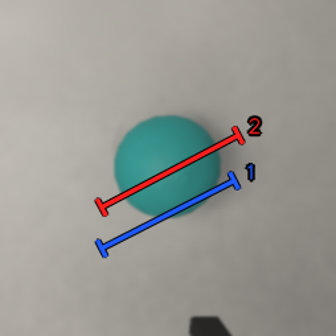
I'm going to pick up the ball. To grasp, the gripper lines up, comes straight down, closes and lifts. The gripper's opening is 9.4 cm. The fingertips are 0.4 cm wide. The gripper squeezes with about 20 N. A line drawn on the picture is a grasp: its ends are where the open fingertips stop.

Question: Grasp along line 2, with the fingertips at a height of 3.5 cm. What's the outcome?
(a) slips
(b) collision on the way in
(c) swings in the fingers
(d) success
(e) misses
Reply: d
